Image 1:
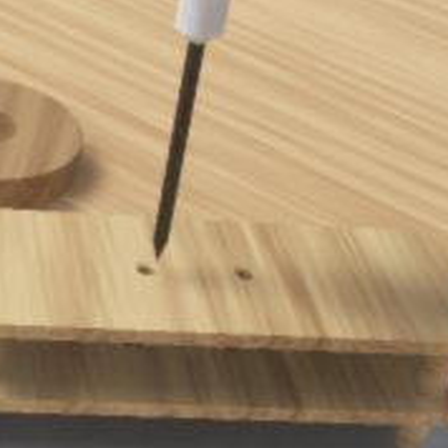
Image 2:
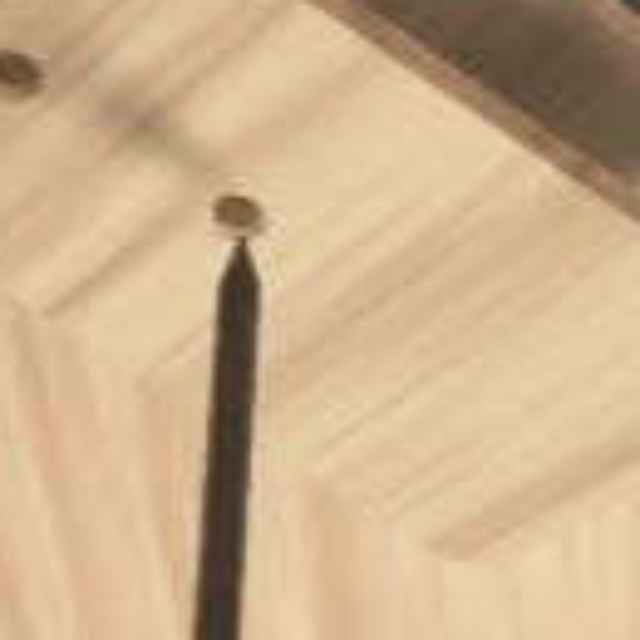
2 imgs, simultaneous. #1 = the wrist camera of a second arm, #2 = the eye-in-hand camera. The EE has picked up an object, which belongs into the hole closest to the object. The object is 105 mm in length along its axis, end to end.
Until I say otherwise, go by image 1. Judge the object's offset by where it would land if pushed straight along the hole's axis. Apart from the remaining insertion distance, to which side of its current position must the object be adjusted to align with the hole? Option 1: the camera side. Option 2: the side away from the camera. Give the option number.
2

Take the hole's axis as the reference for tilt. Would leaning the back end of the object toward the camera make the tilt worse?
Yes

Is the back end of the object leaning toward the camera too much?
Yes

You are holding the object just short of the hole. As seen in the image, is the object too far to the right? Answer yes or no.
Yes

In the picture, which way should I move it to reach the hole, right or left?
left

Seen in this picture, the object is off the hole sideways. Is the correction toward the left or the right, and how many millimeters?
Toward the left, 1.1 mm

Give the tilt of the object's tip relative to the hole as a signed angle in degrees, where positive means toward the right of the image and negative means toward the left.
+2°
